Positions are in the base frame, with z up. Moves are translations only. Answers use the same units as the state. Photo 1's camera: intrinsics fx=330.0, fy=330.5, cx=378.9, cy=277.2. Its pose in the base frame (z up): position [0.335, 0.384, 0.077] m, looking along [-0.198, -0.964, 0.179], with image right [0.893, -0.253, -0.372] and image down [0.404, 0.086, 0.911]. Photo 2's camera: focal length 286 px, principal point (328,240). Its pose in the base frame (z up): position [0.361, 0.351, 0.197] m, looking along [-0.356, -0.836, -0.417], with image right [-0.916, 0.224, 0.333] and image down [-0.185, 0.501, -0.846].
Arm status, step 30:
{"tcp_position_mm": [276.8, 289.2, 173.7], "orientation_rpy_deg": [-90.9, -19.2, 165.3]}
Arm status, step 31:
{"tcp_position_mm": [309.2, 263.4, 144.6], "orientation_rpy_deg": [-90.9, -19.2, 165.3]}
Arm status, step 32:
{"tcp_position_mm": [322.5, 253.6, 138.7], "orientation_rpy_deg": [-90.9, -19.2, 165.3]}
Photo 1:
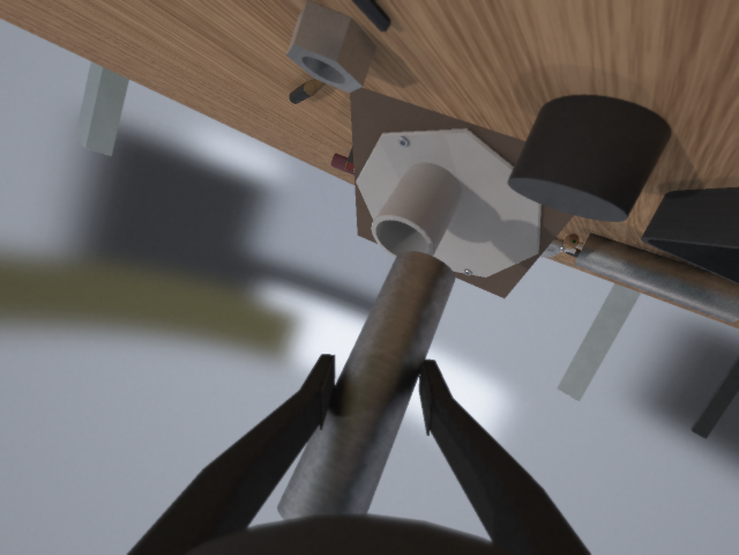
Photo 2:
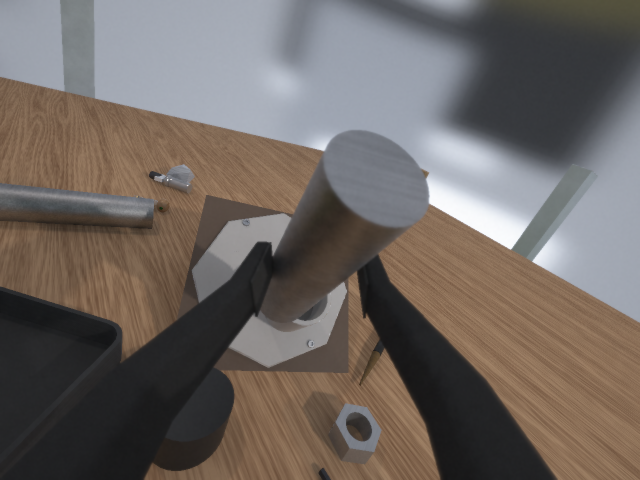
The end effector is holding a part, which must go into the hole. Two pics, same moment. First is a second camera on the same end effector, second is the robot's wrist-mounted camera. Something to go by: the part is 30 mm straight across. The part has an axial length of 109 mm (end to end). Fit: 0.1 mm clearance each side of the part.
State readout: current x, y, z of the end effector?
[322.5, 253.6, 138.7]
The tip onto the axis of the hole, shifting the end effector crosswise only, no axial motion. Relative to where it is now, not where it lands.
[-17.7, -3.7, 2.8]
